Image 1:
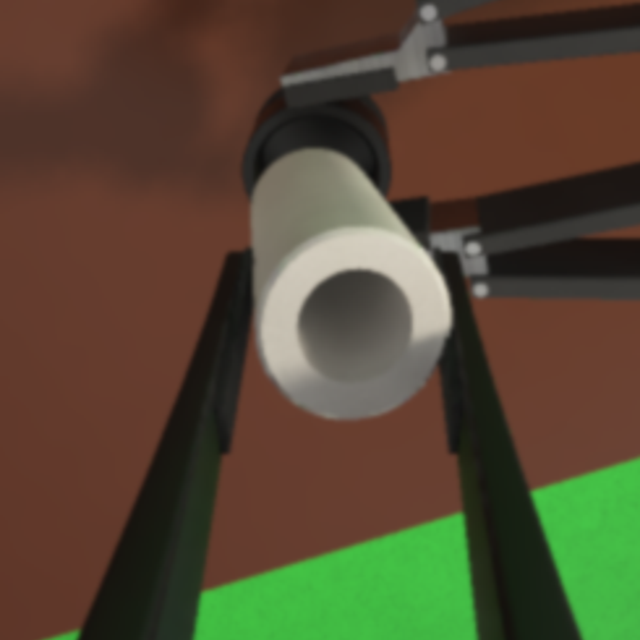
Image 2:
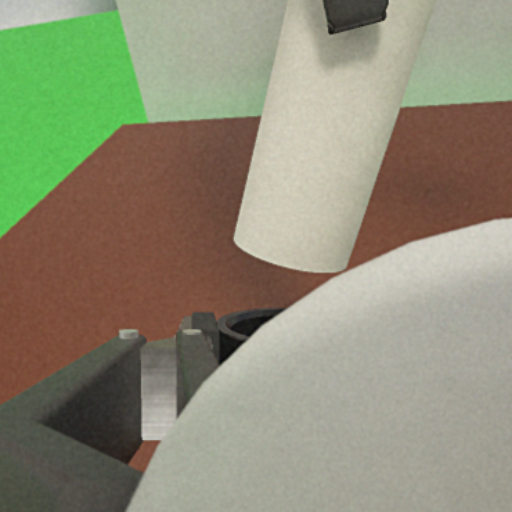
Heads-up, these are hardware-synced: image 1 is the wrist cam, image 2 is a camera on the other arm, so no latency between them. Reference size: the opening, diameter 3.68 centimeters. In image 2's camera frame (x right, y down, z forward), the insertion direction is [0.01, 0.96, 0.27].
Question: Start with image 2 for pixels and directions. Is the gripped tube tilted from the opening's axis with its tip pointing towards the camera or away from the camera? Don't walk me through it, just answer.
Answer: Away

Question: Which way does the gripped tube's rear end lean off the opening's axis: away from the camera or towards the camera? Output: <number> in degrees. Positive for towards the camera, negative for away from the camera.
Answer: 9.3

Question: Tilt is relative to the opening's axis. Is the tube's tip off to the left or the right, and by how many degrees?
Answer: The left, 13.2°

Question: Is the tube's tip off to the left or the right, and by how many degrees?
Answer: The left, 13.2°

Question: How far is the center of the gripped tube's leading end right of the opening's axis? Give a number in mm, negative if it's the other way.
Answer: -0.4

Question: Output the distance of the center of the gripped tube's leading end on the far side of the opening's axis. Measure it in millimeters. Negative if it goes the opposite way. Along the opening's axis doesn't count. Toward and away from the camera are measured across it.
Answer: -0.2
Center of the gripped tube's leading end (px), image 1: (313, 209)
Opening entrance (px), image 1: (316, 173)
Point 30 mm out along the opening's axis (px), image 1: (310, 219)
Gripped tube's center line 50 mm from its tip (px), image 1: (333, 265)
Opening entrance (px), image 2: (288, 323)
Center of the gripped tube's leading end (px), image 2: (289, 250)
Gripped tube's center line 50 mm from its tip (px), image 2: (339, 72)
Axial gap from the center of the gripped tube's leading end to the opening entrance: 23.4 mm
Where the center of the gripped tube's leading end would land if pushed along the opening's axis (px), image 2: (287, 323)
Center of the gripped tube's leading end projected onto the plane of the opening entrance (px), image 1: (317, 174)
